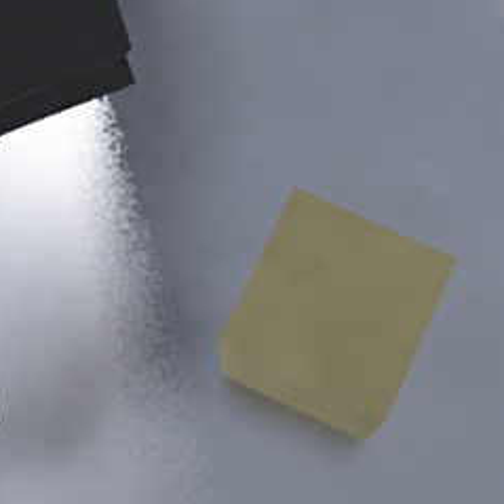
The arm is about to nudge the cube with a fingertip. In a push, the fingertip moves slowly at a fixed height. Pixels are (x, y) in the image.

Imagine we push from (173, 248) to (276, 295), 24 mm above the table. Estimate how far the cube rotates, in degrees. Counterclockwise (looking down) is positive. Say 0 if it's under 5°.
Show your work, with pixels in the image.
In the image, it goes mostly right.
The center of mass is at (330, 321).
The push's line passes through the center of mass.
Pushing right, through the center of mass, slides it with almost no turn.
Answer: 0
